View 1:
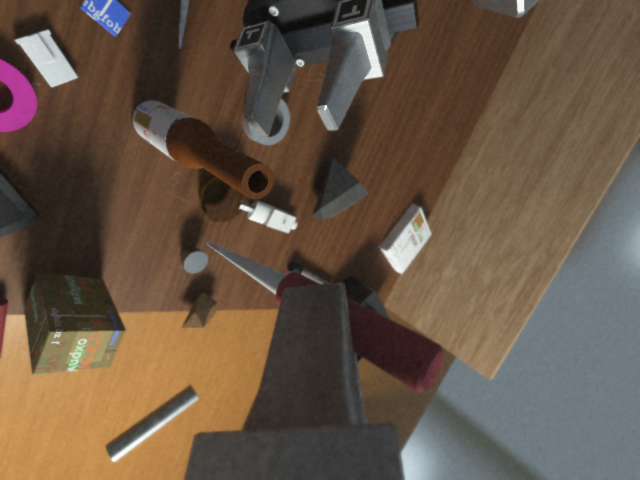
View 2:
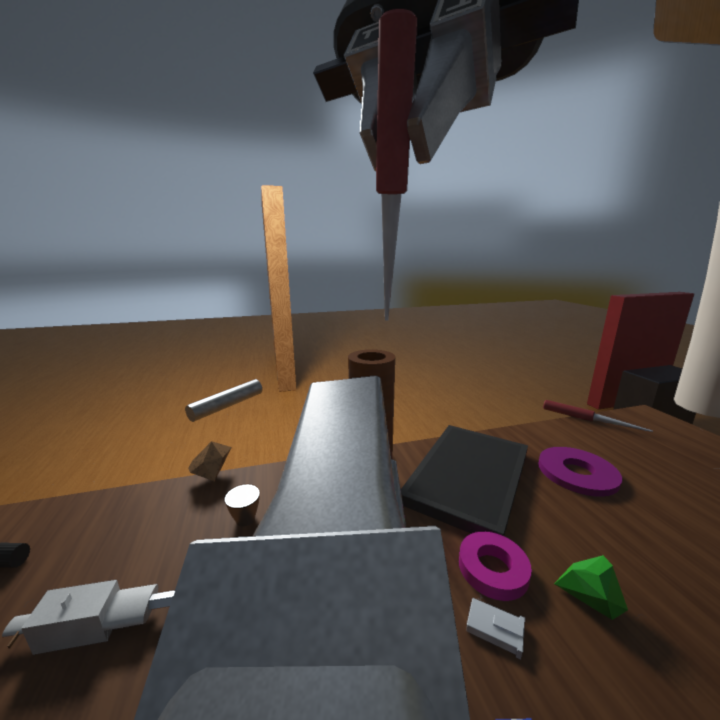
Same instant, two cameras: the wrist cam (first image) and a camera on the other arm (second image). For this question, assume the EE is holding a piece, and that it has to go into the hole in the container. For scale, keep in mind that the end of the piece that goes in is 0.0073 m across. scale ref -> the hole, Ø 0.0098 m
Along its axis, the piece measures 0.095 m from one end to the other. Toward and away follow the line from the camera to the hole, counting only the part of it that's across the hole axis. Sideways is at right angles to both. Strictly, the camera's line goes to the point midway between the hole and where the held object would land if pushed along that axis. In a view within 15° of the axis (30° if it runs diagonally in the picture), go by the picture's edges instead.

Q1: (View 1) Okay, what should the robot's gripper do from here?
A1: Tilt the piece's tail end 9 deg toward the bottom of the picture, pivoting on its leading end. Shift the piece 32 mm toward the top of the picture and 5 mm away from the viewer. Then guide it straight in.
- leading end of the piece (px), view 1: [208, 243]
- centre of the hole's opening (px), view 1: [258, 181]
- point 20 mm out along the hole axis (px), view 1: [285, 197]
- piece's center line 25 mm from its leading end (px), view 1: [244, 263]
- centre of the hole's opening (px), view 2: [371, 356]
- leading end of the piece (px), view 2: [386, 320]
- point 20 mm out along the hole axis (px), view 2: [372, 296]
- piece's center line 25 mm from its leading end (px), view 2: [388, 259]
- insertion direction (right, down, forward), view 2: [0.00, 0.95, 0.32]
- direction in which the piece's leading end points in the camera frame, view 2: [0.00, 0.89, 0.46]
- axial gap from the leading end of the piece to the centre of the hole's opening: 6 mm
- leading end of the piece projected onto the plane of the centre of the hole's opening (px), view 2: [386, 333]
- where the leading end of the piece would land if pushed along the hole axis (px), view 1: [202, 237]
